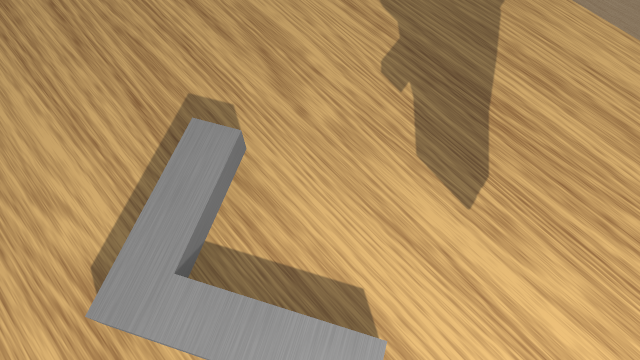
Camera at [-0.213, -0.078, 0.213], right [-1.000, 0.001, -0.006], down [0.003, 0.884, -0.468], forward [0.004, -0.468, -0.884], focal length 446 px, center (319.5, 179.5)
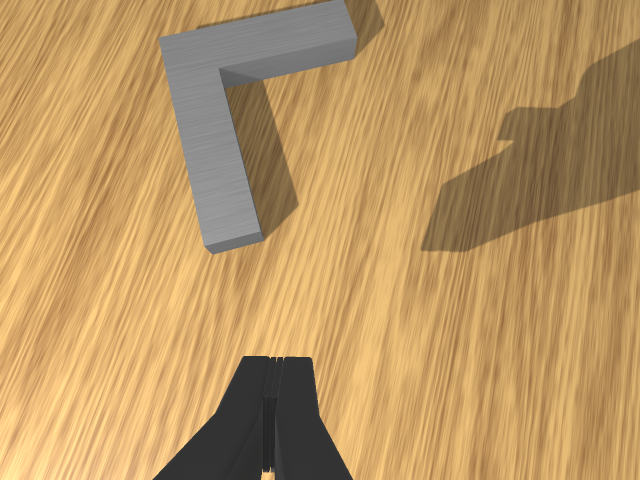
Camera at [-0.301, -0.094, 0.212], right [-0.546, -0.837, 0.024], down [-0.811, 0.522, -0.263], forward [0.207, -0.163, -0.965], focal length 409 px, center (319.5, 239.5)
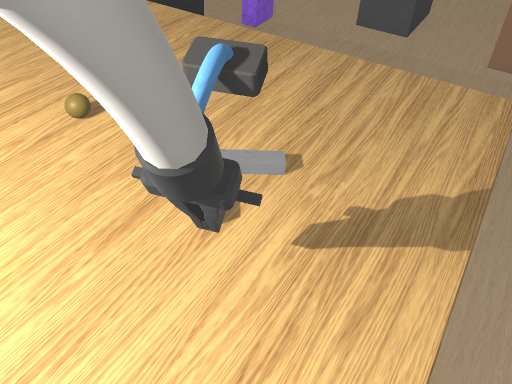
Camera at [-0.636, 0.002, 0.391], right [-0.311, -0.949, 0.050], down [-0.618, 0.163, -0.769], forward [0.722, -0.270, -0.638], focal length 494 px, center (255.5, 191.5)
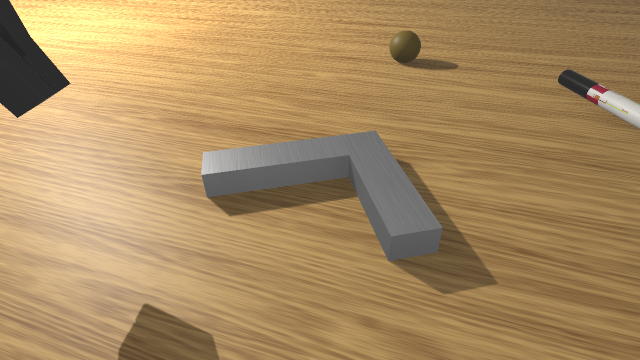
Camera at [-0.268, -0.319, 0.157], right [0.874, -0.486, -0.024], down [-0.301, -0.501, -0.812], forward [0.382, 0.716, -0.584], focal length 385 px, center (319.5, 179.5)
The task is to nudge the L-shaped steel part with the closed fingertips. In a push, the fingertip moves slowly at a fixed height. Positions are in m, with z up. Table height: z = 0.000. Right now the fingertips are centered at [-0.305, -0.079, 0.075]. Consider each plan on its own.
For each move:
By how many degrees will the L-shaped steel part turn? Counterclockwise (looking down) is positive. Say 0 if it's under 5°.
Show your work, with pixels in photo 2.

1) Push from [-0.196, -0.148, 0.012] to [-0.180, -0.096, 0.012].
Center of mass: [240, 98]
Path: [288, 129] to [190, 153]
Looking along the push, its line passes 0.028 m left of the center of mass.
Pushing on the left turns it clockwise.
Answer: -24

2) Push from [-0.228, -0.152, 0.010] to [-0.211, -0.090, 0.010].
Center of mass: [240, 98]
Path: [326, 172] to [208, 206]
Looking along the push, its line passes 0.058 m left of the center of mass.
Pushing on the left turns it clockwise.
Answer: -22

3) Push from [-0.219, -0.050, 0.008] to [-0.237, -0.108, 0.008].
Center of mass: [240, 98]
Path: [148, 259] to [263, 229]
Looking along the push, its line passes 0.078 m right of the center of mass.
Pushing on the right turns it counterclockwise.
Answer: 23
